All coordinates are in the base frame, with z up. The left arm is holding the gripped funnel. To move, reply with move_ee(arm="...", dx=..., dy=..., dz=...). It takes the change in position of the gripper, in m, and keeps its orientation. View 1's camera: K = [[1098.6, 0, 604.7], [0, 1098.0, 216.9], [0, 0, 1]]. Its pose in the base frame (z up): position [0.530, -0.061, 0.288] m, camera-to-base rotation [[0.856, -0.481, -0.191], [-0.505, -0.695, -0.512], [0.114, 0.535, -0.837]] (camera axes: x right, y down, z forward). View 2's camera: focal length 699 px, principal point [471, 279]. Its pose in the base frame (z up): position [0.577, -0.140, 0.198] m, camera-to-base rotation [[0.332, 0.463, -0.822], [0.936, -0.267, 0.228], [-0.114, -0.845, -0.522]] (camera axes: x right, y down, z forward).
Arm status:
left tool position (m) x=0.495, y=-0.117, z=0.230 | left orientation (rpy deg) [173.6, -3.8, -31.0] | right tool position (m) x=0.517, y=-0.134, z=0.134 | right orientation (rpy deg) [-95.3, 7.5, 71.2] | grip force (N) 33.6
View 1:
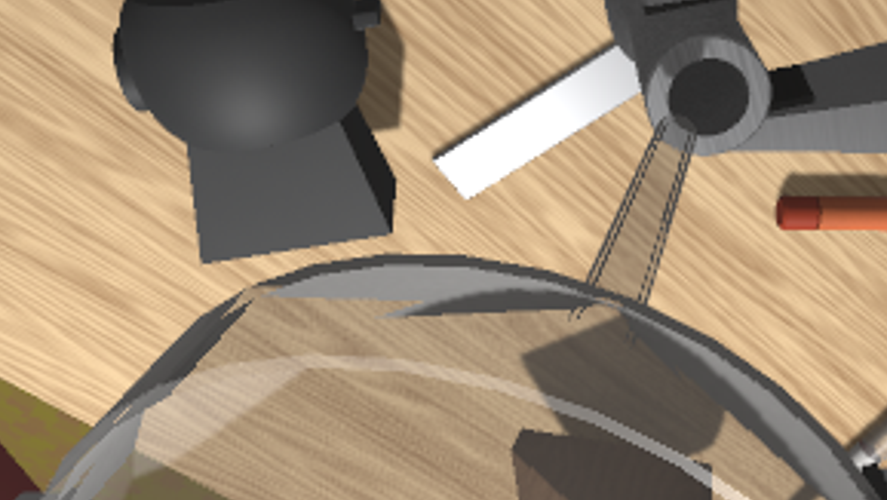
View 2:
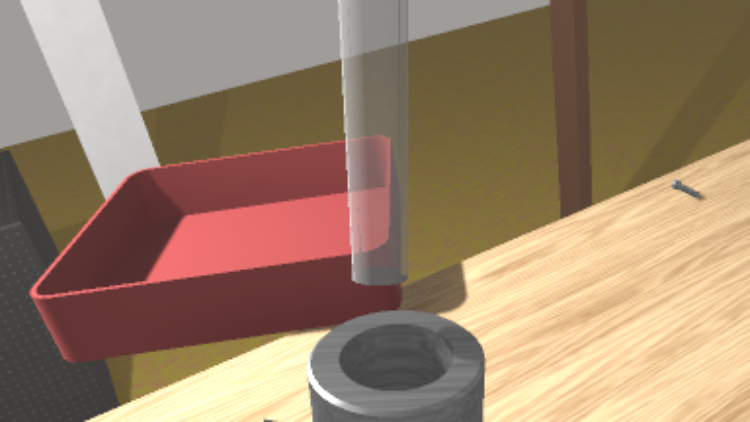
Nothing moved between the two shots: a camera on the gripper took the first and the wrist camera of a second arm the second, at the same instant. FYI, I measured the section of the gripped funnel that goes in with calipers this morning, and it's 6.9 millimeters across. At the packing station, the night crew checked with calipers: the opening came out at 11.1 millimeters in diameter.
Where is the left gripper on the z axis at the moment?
0.230
